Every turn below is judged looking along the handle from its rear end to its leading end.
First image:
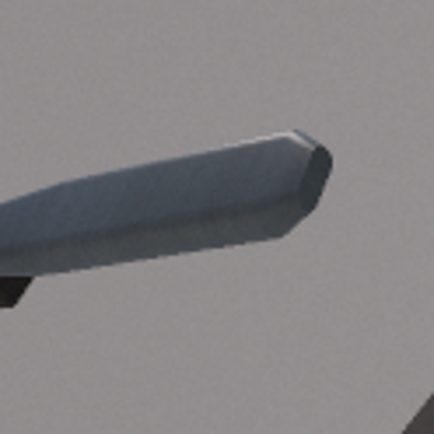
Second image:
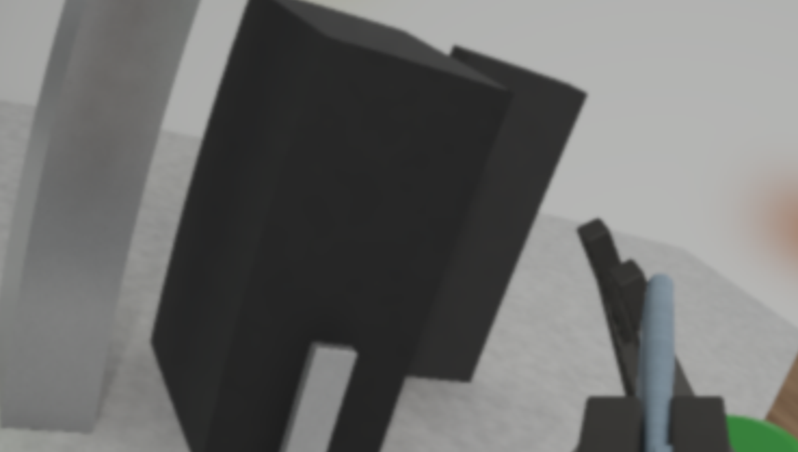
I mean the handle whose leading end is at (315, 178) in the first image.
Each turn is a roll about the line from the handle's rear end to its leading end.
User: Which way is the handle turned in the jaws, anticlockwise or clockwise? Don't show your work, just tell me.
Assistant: clockwise
